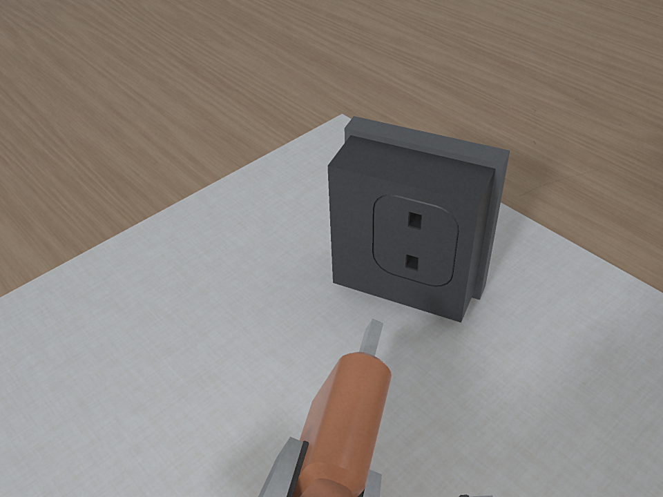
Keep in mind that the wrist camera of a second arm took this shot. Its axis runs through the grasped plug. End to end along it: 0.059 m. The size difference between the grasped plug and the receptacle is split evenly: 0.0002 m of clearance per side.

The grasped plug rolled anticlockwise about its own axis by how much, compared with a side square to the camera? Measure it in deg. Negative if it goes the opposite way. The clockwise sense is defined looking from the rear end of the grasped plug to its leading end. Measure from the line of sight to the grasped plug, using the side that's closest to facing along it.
-10.9
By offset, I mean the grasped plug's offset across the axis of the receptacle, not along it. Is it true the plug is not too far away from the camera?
No
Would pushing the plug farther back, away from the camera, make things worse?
Yes
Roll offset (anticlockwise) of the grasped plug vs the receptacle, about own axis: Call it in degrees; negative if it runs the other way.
-20.9
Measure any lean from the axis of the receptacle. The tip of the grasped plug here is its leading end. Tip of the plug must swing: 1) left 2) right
2
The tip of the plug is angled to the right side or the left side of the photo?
It is angled to the left side.
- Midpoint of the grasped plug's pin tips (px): [363, 342]
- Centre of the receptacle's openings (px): [413, 242]
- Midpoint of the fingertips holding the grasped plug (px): [328, 463]
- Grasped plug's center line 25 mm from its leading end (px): [345, 404]
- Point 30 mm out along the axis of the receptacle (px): [384, 295]
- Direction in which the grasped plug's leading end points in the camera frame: [0.25, -0.69, 0.68]
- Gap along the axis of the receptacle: 50.2 mm
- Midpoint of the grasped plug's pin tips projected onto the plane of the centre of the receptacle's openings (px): [413, 248]
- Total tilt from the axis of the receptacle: 9.9°
